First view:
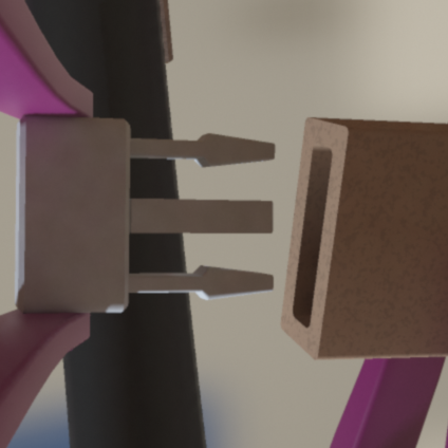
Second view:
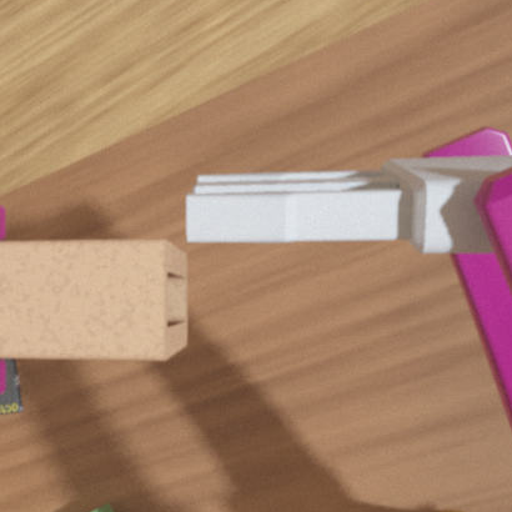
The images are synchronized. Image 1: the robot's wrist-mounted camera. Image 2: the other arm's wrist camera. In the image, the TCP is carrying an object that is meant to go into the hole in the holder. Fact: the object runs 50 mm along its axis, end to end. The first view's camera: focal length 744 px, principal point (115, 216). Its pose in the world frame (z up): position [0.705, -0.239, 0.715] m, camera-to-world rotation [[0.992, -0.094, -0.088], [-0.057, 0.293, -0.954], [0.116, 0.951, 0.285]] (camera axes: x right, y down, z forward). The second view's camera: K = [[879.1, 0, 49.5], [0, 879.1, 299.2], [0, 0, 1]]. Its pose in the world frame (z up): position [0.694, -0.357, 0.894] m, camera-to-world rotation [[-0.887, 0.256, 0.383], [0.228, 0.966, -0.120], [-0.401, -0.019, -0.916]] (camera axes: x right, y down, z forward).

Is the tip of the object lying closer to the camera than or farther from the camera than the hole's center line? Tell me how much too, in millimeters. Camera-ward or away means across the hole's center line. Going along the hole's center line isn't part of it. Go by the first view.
Farther, 14.0 mm
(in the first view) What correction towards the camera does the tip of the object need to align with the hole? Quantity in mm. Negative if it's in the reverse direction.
14.0
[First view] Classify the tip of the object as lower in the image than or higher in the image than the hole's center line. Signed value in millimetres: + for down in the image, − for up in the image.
-3.7
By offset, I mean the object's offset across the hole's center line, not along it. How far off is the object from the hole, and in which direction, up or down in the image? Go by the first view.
3.7 mm up
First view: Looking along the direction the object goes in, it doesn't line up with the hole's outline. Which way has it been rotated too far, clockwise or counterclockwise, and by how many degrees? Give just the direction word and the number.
counterclockwise 14
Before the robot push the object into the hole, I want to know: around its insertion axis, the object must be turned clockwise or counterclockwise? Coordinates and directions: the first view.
Clockwise
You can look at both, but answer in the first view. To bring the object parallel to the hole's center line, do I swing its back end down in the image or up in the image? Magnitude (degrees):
0 degrees
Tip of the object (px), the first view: (267, 217)
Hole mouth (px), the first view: (311, 236)
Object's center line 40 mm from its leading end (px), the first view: (69, 214)
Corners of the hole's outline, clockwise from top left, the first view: (313, 142), (333, 149), (309, 330), (291, 315)
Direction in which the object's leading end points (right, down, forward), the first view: [0.98, 0.01, 0.21]
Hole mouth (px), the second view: (177, 299)
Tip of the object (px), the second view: (193, 205)
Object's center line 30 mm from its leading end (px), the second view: (401, 201)
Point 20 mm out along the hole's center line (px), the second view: (312, 299)
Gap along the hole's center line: 2.5 mm
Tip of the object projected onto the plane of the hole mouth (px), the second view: (177, 206)
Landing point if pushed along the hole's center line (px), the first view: (279, 217)
